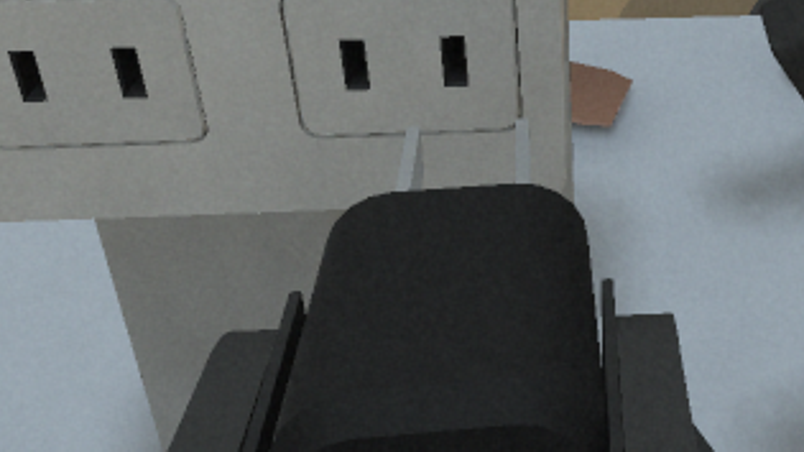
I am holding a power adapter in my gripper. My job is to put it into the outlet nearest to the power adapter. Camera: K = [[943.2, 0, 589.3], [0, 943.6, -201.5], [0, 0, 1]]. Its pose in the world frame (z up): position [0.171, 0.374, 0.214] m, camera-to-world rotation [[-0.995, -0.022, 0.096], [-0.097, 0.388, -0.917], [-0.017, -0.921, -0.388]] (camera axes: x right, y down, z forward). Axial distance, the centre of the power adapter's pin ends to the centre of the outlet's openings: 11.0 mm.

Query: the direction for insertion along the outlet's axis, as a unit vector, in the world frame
[0.13, -0.99, 0.00]

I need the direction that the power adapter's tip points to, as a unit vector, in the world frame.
[0.17, -0.98, -0.13]

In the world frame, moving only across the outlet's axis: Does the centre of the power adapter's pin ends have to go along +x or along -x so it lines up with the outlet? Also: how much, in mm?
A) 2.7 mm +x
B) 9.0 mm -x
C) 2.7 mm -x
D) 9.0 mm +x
D

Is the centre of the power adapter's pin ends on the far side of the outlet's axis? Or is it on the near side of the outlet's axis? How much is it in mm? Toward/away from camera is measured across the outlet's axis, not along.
Far side, 1.4 mm

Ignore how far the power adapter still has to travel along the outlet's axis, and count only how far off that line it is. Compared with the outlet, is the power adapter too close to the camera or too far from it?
Too far

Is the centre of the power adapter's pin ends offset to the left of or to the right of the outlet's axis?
Right

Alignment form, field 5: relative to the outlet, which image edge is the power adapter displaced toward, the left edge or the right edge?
Right edge

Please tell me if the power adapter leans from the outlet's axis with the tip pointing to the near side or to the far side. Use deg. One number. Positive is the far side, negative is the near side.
8.1

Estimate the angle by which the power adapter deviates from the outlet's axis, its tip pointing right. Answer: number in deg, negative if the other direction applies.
-1.0

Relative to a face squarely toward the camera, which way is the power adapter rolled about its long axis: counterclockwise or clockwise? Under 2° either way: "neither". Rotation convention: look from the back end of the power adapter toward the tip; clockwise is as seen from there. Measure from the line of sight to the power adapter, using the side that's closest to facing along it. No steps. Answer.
Counterclockwise

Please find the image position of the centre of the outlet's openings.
[404, 63]

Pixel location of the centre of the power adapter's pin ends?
[469, 143]

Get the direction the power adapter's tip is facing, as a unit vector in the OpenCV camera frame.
[-0.08, -0.26, 0.96]

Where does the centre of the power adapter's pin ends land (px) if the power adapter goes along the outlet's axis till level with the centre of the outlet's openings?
[477, 82]

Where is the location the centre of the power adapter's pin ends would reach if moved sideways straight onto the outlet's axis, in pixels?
[390, 124]

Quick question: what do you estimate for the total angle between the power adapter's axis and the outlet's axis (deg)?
8.1°
